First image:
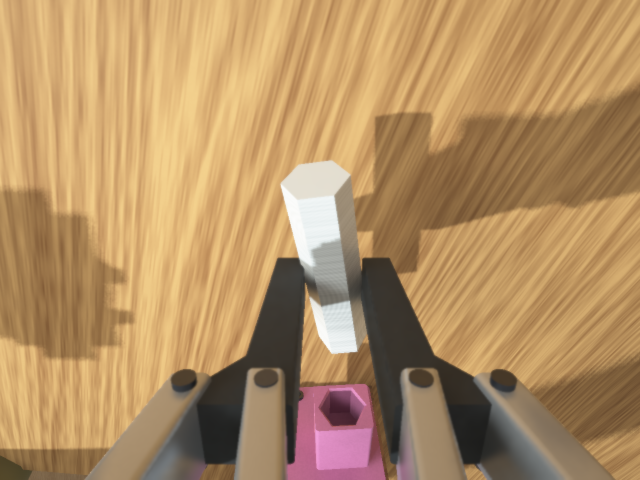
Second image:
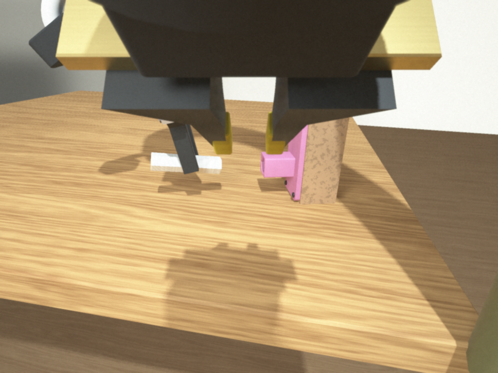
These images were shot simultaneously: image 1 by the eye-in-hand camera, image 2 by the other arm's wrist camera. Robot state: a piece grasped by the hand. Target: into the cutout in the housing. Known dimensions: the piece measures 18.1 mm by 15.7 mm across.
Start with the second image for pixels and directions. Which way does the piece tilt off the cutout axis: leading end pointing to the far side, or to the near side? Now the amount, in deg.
far side, 10°
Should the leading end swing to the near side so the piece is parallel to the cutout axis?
yes
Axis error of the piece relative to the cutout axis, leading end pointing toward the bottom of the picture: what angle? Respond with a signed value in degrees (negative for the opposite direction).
4
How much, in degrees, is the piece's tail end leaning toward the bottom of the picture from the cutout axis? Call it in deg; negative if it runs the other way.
-4
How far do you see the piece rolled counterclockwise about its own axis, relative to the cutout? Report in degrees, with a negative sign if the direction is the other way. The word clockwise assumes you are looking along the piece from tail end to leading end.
-3
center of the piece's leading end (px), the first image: (343, 333)
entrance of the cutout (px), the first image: (342, 406)
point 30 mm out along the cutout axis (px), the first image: (344, 361)
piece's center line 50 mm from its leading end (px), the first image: (325, 234)
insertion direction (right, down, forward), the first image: [0.01, 0.82, 0.58]
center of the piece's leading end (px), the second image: (219, 165)
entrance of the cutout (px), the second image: (262, 164)
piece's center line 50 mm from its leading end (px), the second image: (171, 162)
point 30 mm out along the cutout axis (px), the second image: (235, 165)
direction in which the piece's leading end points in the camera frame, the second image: [0.95, 0.03, 0.32]
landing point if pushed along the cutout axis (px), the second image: (262, 164)
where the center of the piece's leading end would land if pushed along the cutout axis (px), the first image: (340, 407)
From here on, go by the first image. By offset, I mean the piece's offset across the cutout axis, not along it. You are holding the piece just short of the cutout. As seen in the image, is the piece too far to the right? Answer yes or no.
No
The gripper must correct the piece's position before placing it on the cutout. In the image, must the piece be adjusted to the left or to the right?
To the right
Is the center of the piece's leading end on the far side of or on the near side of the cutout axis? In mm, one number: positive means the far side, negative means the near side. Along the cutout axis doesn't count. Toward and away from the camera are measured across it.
-0.5
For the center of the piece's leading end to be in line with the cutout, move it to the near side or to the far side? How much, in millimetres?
far side, 0.5 mm
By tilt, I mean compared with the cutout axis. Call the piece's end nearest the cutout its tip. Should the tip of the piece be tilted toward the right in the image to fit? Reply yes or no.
no
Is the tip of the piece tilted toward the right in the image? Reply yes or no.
yes
